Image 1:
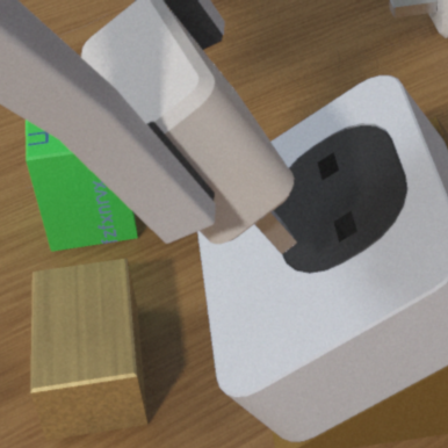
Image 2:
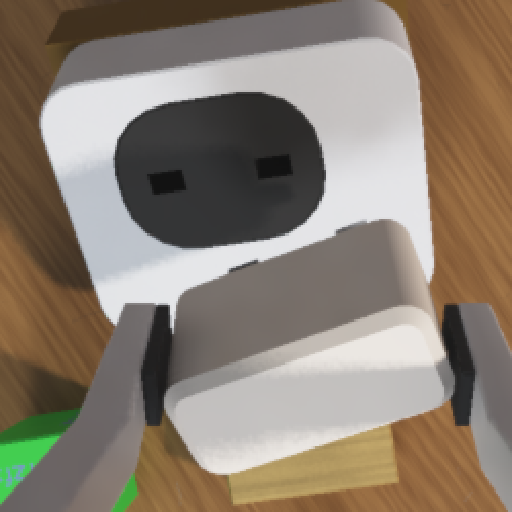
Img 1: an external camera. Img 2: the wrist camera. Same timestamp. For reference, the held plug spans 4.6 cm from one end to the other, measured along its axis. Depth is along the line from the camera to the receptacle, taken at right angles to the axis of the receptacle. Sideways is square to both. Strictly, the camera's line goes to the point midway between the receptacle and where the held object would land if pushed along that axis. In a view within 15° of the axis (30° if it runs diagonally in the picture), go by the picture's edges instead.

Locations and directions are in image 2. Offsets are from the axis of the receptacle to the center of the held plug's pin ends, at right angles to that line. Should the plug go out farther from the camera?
No
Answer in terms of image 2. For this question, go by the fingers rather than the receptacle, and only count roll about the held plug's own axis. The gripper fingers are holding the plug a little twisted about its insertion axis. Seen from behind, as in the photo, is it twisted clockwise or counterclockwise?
Counterclockwise
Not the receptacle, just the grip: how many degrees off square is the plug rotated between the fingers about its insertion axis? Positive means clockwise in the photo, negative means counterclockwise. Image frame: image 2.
-22°
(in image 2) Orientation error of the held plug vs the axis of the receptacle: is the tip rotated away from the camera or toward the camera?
away
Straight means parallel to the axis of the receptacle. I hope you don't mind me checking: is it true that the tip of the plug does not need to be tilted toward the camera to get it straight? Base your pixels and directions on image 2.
No
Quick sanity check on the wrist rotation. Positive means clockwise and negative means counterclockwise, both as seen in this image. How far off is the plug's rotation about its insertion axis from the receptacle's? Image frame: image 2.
-13°
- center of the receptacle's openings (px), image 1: (336, 195)
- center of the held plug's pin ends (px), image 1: (267, 212)
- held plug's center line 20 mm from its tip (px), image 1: (215, 153)
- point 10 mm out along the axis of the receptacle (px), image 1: (312, 169)
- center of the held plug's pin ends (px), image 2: (299, 251)
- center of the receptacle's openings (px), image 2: (220, 174)
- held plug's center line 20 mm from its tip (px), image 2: (303, 308)
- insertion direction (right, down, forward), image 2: [-0.01, -0.60, 0.80]
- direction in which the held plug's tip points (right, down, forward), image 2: [-0.03, -0.55, 0.84]
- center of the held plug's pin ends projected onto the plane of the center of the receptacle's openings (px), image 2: (298, 204)
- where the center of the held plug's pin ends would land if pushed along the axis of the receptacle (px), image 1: (312, 258)
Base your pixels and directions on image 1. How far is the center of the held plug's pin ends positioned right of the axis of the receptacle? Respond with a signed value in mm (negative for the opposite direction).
-13.7
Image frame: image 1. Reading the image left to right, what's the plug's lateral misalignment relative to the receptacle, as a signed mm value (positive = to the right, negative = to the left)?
-13.7 mm
